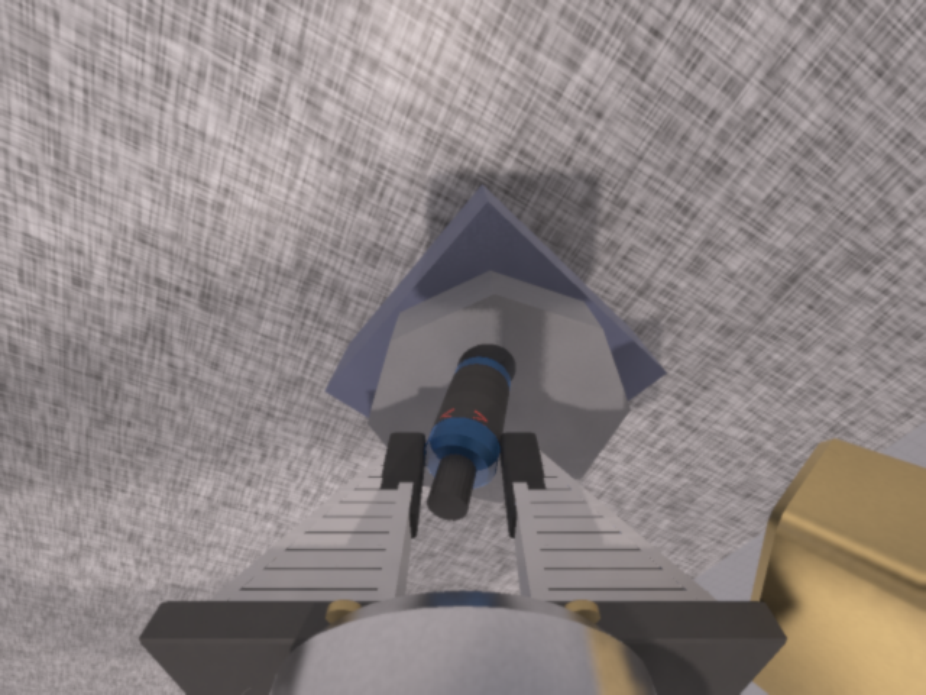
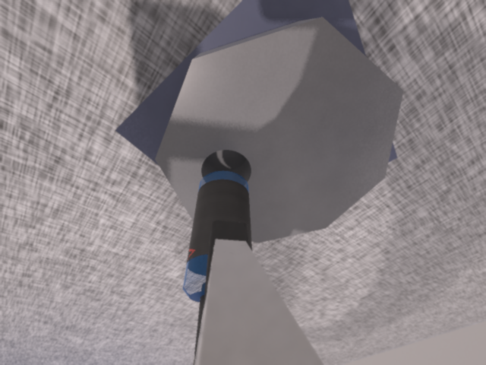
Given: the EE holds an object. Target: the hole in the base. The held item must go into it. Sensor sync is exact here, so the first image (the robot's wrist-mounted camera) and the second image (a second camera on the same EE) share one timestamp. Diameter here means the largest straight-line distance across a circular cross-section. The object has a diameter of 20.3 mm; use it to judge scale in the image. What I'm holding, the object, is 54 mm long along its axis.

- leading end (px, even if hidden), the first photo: x=482, y=378
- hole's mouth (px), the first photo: x=486, y=369
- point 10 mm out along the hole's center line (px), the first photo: x=488, y=385
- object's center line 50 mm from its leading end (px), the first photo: x=450, y=492
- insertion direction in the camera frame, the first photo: [0.00, -0.50, 0.86]
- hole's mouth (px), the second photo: x=226, y=172
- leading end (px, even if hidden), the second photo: x=224, y=184
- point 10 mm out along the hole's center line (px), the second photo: x=226, y=186
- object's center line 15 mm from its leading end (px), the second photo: x=222, y=215
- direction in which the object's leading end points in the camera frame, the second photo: [-0.02, -0.74, 0.67]
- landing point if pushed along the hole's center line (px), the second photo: x=224, y=175
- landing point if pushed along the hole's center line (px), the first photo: x=481, y=367
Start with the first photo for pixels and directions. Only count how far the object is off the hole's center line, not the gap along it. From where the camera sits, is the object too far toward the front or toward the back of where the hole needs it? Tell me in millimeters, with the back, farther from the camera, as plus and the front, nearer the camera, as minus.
-0.9 mm
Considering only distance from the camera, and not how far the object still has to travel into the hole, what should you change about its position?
Move it farther from the camera
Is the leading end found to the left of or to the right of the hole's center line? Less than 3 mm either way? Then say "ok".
ok
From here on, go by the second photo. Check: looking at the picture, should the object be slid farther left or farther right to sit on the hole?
Farther right
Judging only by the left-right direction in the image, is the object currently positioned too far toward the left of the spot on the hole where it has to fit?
Yes
